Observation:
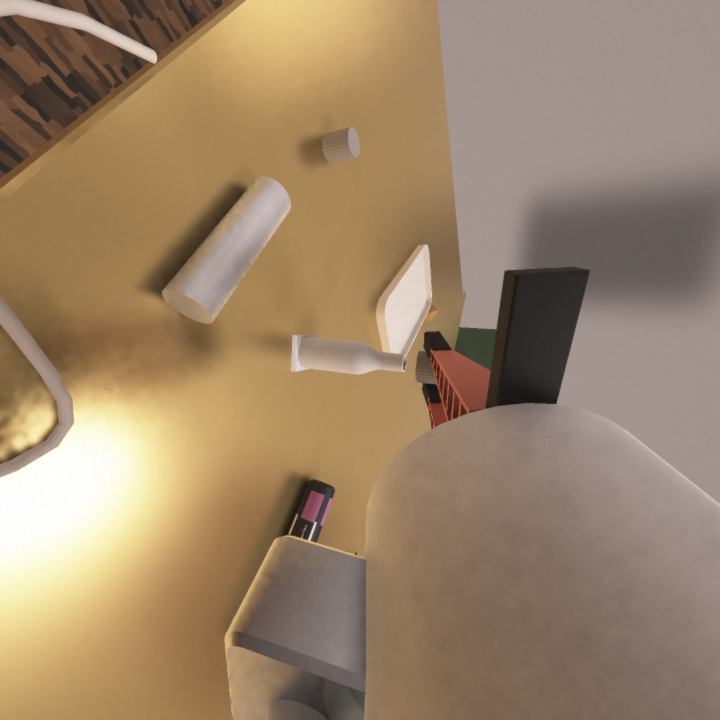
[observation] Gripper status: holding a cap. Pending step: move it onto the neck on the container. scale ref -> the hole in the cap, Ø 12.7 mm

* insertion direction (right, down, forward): [-0.93, -0.10, 0.35]
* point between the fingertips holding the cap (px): (430, 362)
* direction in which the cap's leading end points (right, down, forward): [-0.94, -0.08, 0.33]
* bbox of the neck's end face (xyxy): [402, 354, 406, 372]
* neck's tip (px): (404, 363)
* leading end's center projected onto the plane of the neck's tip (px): (396, 364)
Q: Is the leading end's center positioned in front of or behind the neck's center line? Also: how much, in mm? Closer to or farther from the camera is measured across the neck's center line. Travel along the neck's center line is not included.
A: Can't tell exactly from this view: somewhere between 32 mm in front and 18 mm in front. A closer look or another angle would help.
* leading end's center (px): (418, 366)
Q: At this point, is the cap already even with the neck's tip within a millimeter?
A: no
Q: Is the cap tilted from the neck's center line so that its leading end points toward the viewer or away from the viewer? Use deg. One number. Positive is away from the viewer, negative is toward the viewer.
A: -1
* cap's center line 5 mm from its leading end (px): (426, 367)
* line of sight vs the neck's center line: 78 degrees
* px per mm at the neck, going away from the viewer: 0.3
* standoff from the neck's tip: 13 mm
